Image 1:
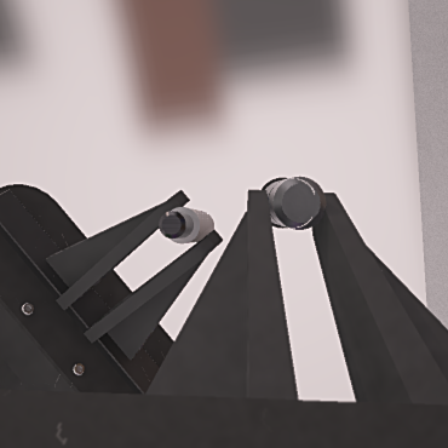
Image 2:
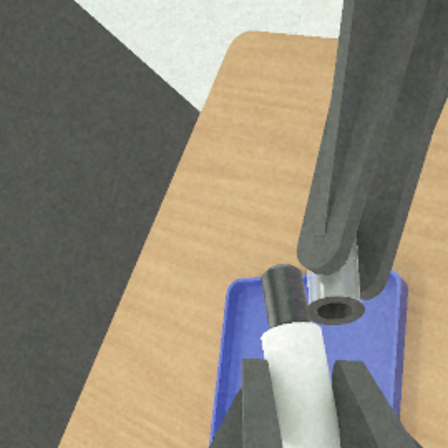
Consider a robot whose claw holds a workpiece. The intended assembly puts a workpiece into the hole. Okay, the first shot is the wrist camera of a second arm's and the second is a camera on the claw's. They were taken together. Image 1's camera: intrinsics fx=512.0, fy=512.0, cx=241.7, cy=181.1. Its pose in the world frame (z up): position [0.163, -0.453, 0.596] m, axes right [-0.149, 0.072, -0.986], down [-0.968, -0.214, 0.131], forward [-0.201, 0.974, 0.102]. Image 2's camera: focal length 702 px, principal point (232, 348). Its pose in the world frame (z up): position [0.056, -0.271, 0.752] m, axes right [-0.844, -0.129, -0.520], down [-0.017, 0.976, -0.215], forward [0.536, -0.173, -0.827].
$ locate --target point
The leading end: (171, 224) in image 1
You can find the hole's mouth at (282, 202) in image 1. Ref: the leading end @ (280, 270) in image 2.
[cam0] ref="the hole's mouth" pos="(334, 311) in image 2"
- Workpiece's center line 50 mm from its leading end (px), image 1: (201, 226)
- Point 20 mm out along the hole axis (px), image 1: (273, 202)
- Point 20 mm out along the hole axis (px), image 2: (337, 387)
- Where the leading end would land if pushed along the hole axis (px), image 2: (280, 242)
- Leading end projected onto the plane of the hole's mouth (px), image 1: (169, 225)
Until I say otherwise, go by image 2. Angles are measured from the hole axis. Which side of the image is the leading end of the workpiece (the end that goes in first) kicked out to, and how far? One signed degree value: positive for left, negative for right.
8°
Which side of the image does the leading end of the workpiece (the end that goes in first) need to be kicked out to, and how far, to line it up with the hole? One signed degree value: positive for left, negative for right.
-8°
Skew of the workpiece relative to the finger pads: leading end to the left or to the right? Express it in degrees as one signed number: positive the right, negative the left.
-8
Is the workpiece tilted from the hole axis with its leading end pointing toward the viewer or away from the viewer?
Toward
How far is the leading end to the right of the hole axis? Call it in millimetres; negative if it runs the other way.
-11.7
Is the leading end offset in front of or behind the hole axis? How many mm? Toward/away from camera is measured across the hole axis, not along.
In front, 30.2 mm
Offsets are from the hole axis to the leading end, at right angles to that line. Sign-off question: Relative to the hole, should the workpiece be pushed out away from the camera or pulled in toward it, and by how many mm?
Out away from the camera, 30.2 mm
